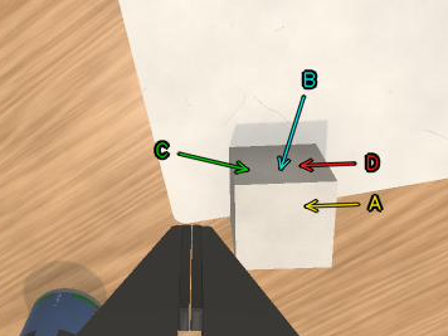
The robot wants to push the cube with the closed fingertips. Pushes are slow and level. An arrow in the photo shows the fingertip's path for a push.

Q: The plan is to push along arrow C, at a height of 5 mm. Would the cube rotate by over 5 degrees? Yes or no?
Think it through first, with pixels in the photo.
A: The push goes from (179, 153) to (247, 169).
In the photo, it goes mostly right.
The center of mass is at (277, 204). Projected to the push's height, it's at (272, 187).
The push's line passes above the center of mass.
Pushing right, above the center of mass, turns it clockwise.
Answer: Yes
